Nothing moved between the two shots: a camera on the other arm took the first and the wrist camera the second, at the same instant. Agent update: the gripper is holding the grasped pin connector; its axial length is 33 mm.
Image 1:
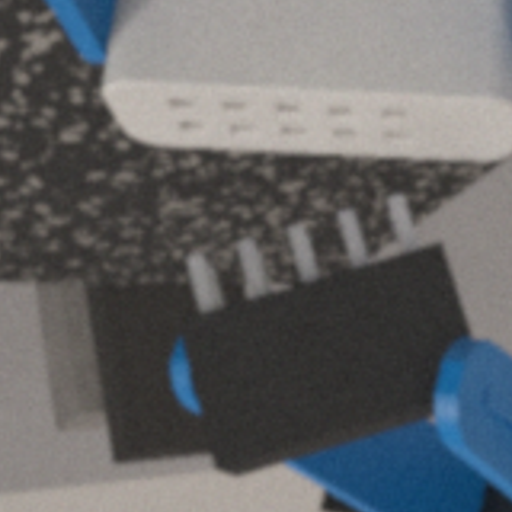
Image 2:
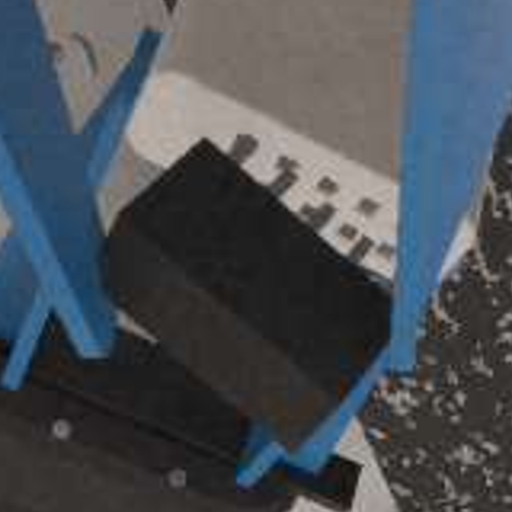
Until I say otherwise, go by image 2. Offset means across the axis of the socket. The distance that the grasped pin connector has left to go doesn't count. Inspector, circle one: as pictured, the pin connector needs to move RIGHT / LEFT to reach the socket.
Left
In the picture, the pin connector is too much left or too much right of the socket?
Too much right
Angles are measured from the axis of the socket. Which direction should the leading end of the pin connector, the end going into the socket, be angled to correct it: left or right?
left
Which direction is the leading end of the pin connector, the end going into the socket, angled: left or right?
right
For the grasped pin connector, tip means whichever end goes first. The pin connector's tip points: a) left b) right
b
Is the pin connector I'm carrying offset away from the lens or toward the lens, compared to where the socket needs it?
It's offset toward the lens.
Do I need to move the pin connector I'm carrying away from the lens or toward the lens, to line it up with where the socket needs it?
I need to move it away from the lens.
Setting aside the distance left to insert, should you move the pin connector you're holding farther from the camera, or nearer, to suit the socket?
Farther
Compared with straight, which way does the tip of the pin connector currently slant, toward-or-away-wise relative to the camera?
Away from the camera
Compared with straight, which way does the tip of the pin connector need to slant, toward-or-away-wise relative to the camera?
Toward the camera
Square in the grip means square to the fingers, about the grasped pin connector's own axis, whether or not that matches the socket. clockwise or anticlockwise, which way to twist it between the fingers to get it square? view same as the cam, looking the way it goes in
anticlockwise
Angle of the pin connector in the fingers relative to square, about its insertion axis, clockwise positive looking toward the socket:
+29°
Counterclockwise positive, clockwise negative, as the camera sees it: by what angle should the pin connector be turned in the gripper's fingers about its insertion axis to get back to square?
29°
